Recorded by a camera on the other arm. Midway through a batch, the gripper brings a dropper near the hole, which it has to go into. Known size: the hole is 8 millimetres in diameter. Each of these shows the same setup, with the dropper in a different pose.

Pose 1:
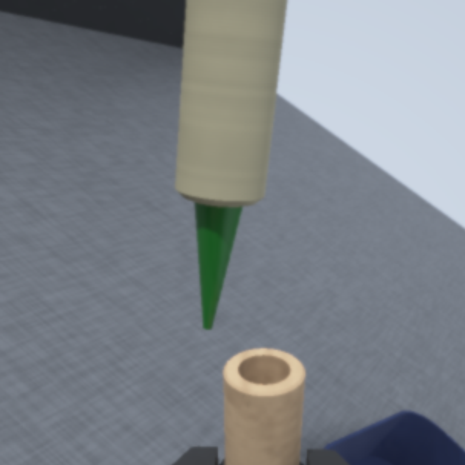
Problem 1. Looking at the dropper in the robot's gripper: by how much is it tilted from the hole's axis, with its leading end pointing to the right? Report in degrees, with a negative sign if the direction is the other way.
-6
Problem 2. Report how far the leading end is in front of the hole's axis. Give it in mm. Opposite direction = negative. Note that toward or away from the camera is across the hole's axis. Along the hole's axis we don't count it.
-8.1
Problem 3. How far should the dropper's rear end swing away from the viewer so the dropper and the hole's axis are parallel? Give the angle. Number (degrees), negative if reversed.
-10

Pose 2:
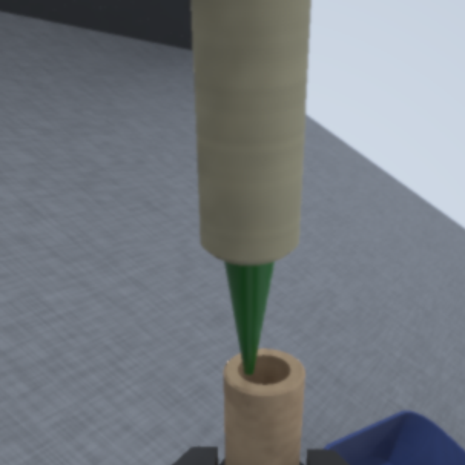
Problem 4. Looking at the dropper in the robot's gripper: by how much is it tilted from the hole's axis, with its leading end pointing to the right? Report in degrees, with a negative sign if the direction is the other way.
0
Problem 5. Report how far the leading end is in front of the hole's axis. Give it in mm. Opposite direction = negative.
1.1
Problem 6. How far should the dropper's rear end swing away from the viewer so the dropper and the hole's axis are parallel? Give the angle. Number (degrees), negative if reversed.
0
